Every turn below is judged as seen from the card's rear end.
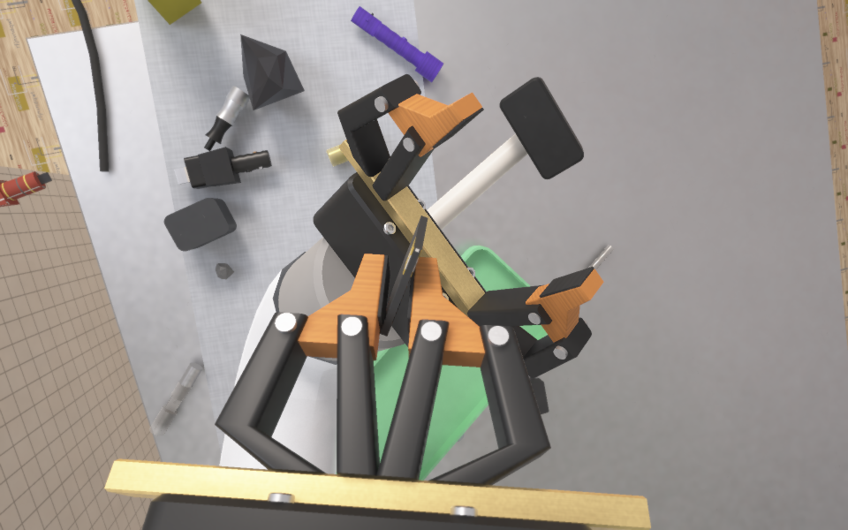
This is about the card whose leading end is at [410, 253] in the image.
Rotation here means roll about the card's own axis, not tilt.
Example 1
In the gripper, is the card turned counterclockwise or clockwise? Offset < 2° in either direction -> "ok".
Clockwise
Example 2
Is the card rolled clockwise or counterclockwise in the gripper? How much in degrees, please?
18° clockwise
